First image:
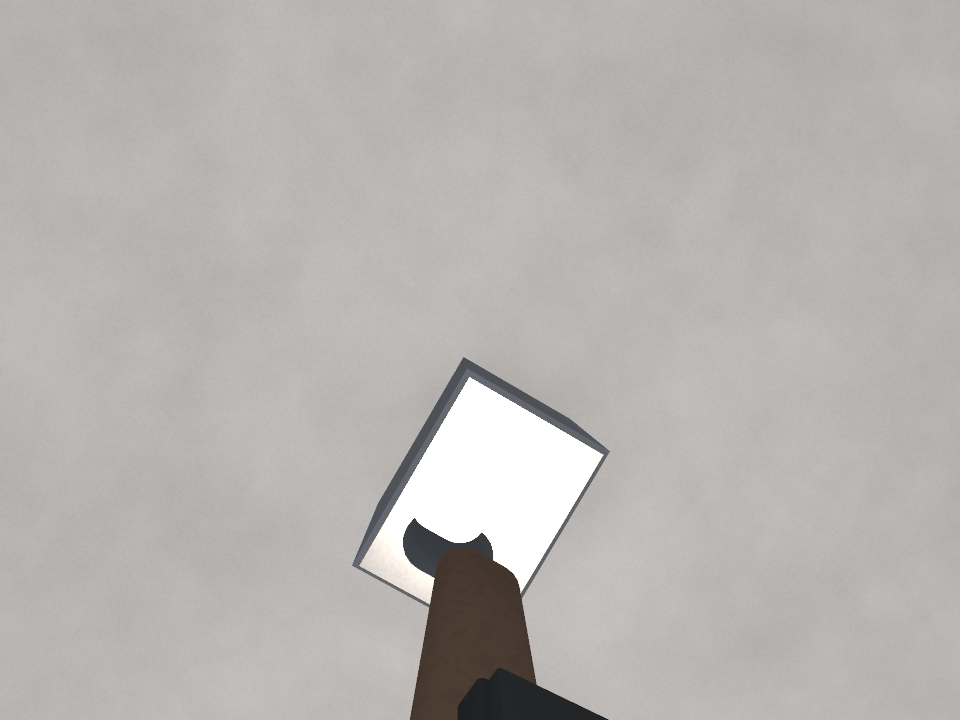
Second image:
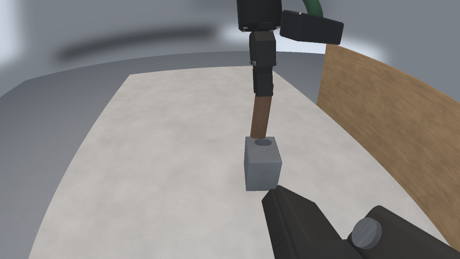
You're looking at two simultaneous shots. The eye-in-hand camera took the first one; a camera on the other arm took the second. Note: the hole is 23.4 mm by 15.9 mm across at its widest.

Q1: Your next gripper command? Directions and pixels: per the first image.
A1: Tilt the grasped part's back end 2° to the right, pivoting on its leading end. Shift the grasped part 6.7 mm to the left and 4.5 mm toward the viewer. Then slide it straight in.
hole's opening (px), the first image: (448, 549)
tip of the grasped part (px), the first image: (477, 583)
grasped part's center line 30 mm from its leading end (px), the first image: (478, 653)
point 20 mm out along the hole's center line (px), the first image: (447, 585)
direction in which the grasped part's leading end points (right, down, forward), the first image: [0.00, -0.04, 1.00]
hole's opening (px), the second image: (263, 142)
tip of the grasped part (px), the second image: (257, 136)
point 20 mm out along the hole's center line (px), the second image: (264, 129)
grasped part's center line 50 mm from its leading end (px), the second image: (262, 101)
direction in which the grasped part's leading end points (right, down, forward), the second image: [-0.06, 0.85, 0.52]
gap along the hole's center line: 9.8 mm
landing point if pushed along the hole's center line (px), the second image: (257, 142)
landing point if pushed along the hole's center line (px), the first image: (476, 565)
